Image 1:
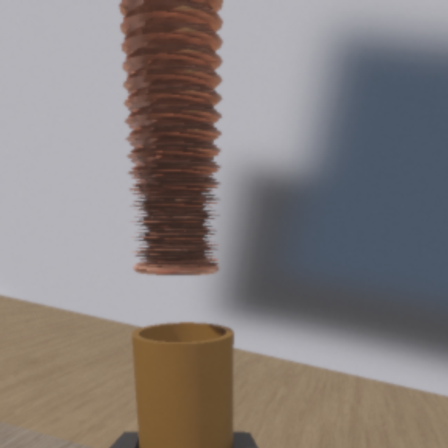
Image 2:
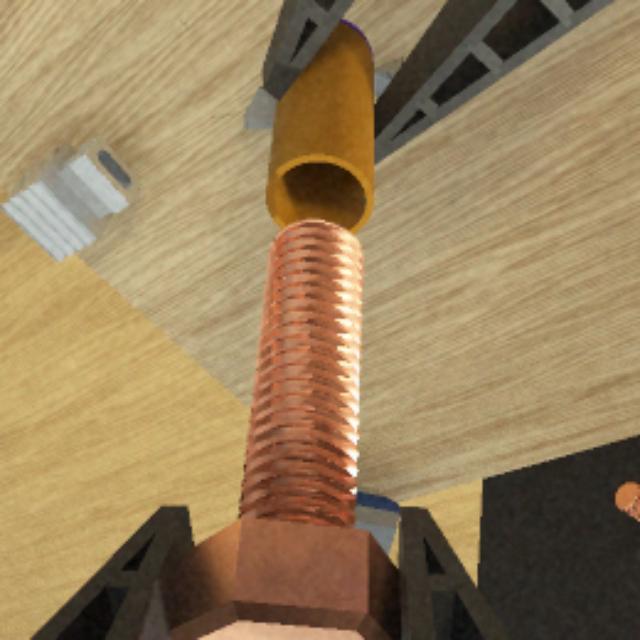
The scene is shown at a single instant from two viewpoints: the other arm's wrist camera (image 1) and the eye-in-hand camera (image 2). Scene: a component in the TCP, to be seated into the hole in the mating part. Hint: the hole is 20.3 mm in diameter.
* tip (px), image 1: [176, 271]
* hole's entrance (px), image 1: [183, 332]
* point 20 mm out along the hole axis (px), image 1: [180, 242]
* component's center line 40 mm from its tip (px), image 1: [172, 65]
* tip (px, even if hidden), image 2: [316, 253]
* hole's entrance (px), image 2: [319, 201]
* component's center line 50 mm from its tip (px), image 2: [301, 456]
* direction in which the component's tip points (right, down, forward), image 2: [0.03, -0.84, 0.54]
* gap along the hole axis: 13.6 mm
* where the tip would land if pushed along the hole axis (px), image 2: [319, 209]
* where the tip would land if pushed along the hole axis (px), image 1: [178, 330]

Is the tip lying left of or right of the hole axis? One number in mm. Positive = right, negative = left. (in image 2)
-0.1

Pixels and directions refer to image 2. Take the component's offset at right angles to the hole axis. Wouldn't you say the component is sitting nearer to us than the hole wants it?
No

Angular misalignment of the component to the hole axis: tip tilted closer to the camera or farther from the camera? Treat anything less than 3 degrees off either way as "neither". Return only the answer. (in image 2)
neither

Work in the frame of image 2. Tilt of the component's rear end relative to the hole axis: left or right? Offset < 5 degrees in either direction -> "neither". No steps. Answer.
neither

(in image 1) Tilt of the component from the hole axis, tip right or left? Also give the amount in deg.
left, 1 degree
